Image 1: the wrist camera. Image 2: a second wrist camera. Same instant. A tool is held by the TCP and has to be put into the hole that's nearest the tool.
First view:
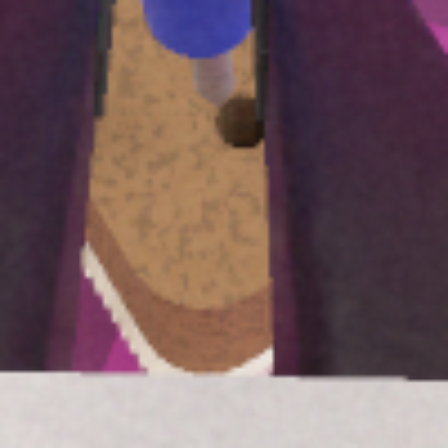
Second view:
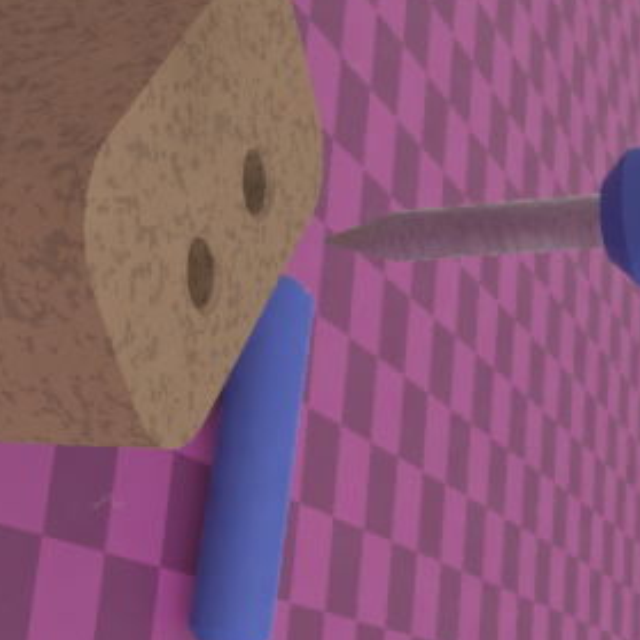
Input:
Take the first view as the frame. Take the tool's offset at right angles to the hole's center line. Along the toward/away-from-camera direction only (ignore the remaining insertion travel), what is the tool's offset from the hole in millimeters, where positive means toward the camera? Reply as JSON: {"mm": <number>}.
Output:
{"mm": 3}
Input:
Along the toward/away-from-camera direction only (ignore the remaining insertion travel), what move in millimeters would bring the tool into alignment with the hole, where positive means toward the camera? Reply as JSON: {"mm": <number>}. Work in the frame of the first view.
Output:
{"mm": -3}
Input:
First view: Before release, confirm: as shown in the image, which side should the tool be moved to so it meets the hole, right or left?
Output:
Right
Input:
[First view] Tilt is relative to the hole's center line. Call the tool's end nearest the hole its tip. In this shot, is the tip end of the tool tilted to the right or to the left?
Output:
It's tilted to the right.
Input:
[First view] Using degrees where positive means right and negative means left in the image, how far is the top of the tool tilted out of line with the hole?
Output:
-3°
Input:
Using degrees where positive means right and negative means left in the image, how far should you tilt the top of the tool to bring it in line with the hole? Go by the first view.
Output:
3°
